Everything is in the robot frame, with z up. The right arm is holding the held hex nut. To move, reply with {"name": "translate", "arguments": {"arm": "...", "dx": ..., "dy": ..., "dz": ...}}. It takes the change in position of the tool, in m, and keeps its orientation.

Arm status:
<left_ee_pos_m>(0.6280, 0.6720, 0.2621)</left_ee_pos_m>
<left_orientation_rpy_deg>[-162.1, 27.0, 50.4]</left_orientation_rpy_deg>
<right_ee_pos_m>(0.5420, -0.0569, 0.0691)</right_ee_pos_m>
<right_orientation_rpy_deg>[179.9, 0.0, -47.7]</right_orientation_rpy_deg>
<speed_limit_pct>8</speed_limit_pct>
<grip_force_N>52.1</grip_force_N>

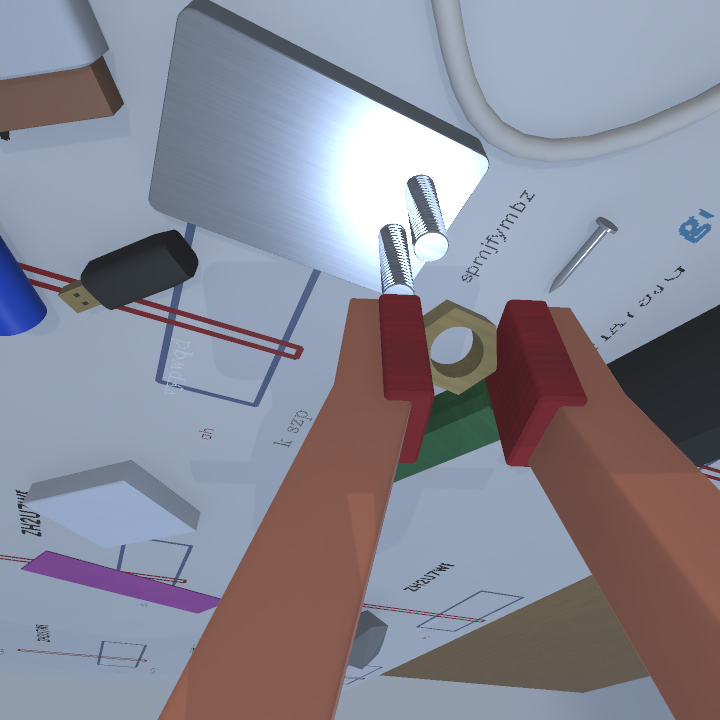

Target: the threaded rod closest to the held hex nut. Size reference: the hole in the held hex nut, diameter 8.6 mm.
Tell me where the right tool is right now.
(0.5420, -0.0569, 0.0691)
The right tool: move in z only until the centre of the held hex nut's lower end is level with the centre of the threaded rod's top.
{"name": "translate", "arguments": {"arm": "right", "dx": 0.0000, "dy": 0.0000, "dz": -0.0297}}
